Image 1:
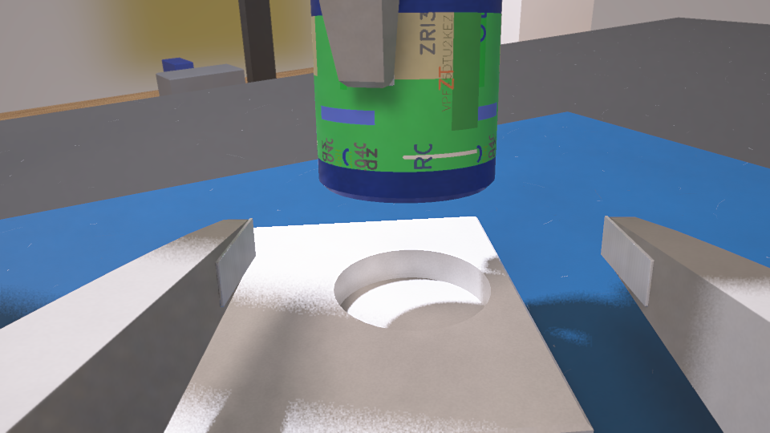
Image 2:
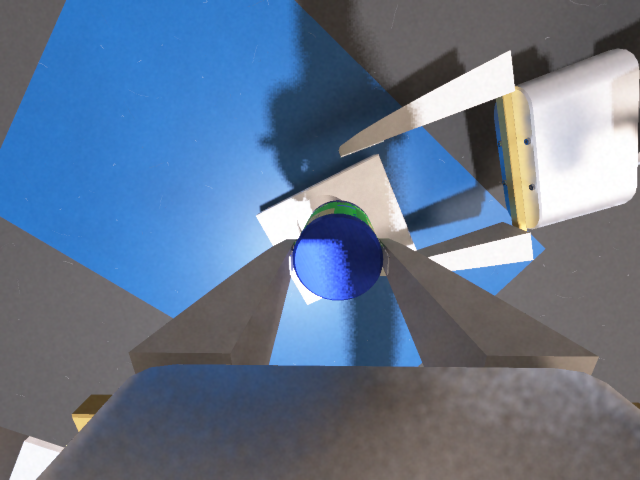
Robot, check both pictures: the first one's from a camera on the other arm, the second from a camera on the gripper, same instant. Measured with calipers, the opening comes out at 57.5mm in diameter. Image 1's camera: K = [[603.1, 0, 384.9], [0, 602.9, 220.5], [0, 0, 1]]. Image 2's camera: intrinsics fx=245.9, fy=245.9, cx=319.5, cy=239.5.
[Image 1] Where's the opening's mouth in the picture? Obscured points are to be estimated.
[411, 285]
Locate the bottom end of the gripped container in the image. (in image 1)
[406, 181]
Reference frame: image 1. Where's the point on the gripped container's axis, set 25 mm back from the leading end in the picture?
[406, 103]
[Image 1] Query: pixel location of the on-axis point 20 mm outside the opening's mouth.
[412, 236]
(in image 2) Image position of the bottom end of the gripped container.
[338, 232]
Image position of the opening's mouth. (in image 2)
[324, 222]
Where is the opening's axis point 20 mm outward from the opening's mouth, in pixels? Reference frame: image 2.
[326, 227]
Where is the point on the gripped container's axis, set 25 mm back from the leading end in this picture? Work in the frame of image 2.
[337, 242]
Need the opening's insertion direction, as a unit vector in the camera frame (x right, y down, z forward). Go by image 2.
[-0.03, -0.28, 0.96]
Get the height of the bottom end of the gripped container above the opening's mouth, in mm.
44.4
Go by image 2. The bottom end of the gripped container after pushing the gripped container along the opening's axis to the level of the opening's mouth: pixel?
[333, 221]
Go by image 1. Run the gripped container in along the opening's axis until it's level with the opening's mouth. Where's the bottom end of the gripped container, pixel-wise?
[406, 298]
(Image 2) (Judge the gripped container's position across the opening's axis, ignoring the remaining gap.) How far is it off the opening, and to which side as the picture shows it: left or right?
9.2 mm to the right
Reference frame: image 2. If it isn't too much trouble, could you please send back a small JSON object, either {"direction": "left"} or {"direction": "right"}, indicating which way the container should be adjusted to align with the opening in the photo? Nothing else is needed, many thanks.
{"direction": "left"}
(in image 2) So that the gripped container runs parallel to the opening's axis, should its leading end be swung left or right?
left
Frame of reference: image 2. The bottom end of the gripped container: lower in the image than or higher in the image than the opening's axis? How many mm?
1.3 mm higher
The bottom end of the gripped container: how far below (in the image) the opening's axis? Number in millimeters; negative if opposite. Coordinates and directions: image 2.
-1.3
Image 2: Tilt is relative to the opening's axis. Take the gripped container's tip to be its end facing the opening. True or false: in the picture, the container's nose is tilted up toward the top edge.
True
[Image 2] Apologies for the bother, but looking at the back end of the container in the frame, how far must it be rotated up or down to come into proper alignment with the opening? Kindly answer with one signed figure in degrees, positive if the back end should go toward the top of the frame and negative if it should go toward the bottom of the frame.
+2°
